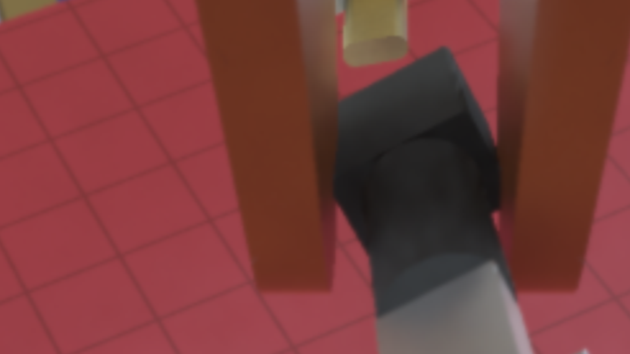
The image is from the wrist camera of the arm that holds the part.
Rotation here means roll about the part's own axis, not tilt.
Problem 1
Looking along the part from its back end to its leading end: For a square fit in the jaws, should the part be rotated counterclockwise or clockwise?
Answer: clockwise
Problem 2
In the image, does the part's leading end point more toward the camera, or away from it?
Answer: away
